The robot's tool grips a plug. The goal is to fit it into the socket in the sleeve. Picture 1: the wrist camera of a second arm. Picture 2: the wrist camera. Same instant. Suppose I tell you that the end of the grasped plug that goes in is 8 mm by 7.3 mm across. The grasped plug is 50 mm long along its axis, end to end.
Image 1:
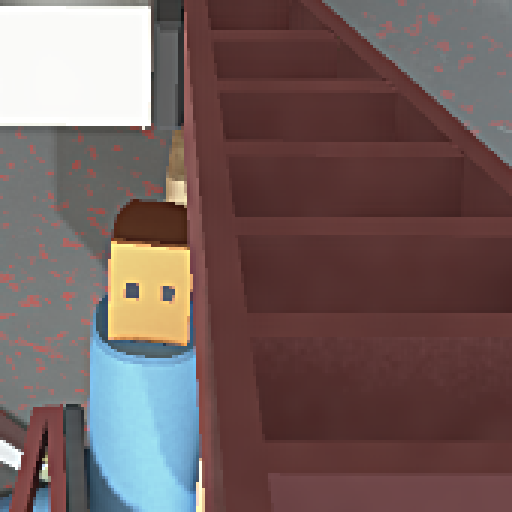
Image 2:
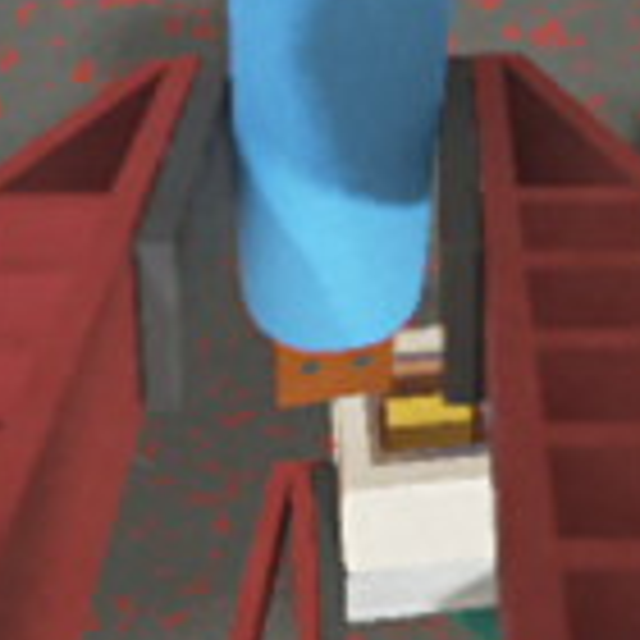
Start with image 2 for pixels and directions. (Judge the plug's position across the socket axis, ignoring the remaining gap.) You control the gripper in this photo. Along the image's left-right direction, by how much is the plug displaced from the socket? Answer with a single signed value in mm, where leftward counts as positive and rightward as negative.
+7.6 mm
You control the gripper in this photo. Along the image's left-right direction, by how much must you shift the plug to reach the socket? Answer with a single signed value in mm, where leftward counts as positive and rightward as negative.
-7.6 mm
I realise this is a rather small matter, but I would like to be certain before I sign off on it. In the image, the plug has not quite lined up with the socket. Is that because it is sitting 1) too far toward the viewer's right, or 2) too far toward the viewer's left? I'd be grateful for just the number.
2
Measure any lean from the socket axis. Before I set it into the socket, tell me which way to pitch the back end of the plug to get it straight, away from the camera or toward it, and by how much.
Away from the camera by 4°
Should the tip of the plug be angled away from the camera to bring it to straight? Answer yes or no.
no
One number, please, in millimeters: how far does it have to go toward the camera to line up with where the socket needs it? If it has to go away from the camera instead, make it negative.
-3.5 mm
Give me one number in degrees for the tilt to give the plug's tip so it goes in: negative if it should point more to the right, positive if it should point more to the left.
-2°
